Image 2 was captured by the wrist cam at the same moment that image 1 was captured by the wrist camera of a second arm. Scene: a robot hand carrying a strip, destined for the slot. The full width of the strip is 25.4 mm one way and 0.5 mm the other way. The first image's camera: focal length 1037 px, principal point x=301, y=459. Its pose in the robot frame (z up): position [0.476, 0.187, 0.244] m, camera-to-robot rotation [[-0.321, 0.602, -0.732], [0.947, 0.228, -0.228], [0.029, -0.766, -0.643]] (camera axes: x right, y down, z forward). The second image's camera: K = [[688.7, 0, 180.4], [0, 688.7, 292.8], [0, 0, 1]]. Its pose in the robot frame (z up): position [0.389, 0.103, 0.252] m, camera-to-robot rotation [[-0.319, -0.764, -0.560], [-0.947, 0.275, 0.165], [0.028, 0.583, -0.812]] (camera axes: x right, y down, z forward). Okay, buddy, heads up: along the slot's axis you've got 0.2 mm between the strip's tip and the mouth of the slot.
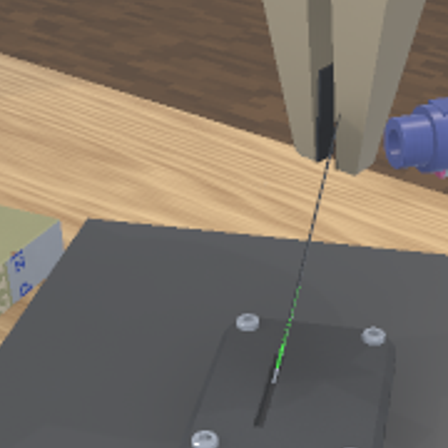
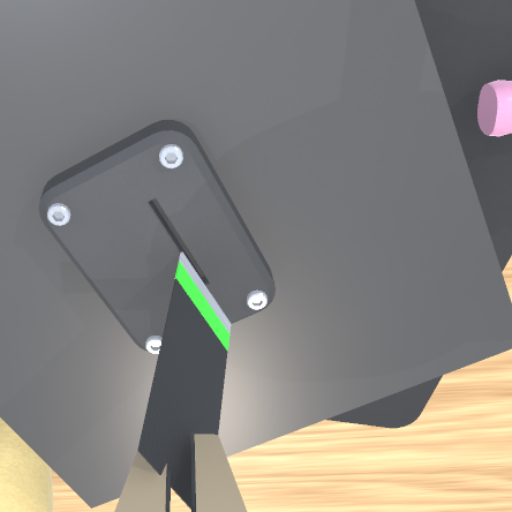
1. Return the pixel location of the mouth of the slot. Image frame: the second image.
x=179, y=244
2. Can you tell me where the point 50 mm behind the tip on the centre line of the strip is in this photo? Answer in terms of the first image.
x=333, y=142
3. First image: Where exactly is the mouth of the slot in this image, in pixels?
x=269, y=388
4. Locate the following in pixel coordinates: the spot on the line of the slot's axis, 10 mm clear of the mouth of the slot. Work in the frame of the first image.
x=269, y=349
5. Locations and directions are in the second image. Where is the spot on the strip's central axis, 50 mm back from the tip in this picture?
x=180, y=455
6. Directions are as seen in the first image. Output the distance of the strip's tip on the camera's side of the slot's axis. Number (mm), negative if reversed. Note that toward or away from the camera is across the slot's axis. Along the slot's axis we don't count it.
-14.3
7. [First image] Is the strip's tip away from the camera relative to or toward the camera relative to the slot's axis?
away
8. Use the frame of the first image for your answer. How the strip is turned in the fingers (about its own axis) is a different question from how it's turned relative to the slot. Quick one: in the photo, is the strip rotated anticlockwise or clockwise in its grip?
It's rotated anticlockwise in its grip.
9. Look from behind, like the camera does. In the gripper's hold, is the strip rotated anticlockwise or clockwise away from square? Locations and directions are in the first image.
It's rotated anticlockwise by 30 degrees.
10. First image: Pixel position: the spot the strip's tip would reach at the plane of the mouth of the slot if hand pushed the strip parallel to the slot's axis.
x=282, y=350
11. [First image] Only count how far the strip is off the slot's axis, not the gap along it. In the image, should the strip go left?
Yes
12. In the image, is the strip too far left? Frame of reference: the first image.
No
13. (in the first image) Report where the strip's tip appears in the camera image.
x=282, y=349
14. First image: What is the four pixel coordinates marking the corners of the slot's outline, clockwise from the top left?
x=276, y=353, x=284, y=354, x=262, y=426, x=253, y=425
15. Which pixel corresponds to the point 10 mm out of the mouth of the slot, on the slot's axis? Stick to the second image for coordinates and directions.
x=180, y=268
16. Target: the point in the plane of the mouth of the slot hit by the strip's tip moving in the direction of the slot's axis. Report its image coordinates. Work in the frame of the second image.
x=206, y=288
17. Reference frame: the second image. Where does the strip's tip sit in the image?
x=206, y=289
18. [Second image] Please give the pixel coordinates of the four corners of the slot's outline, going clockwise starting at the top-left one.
x=148, y=202, x=155, y=199, x=208, y=283, x=202, y=286
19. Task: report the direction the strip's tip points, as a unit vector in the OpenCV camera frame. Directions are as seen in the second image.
[0.13, -0.65, 0.75]
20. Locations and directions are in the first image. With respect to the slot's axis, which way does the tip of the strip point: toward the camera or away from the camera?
away
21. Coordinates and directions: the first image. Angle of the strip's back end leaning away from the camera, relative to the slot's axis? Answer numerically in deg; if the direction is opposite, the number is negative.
-2
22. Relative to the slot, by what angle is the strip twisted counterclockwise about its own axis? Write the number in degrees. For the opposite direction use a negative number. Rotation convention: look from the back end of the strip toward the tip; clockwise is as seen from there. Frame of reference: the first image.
+1
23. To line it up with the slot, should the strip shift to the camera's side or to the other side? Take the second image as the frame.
the camera's side
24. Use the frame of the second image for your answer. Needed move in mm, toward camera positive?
13.4 mm
